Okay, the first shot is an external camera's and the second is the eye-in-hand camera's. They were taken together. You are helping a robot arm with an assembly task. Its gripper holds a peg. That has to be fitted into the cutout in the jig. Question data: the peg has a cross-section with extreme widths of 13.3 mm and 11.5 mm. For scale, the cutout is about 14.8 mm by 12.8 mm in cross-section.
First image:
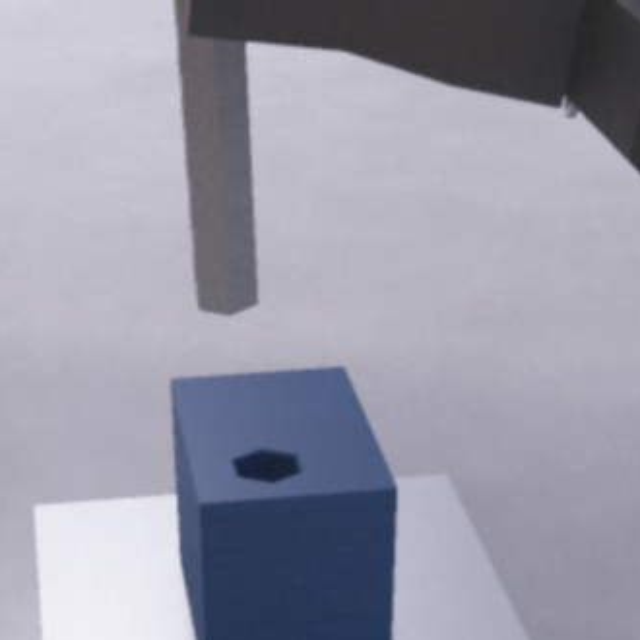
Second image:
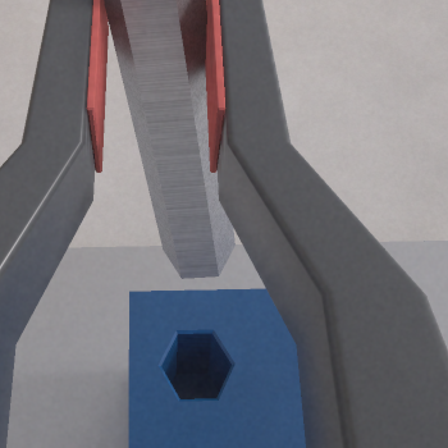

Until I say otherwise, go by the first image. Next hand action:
Tilt the peg's upper end 7° farther from the camera, pivoting on its leading end. Shift the peg 7.3 mm right and 1.1 mm farther from the camera. Then slide it straight in.
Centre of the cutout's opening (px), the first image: (267,465)
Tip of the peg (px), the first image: (226,301)
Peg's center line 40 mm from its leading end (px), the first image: (214,95)
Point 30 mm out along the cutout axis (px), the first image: (265,325)
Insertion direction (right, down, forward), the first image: [0.01, 0.81, 0.59]
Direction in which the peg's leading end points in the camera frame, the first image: [0.04, 0.73, 0.69]
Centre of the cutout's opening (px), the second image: (196,364)
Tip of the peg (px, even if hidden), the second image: (199,249)
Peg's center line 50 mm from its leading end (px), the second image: (167,71)
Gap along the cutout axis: 35.4 mm
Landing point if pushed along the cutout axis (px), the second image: (193,327)
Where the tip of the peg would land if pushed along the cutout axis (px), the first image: (231,468)
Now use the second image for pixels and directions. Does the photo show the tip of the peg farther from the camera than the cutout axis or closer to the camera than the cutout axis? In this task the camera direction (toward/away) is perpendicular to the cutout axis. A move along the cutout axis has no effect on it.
Farther
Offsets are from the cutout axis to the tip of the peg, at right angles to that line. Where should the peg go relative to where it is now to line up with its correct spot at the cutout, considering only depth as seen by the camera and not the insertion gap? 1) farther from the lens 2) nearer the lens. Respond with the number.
2
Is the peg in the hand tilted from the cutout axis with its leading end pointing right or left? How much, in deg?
Right, 7°
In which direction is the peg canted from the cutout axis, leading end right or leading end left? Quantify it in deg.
Right, 7°
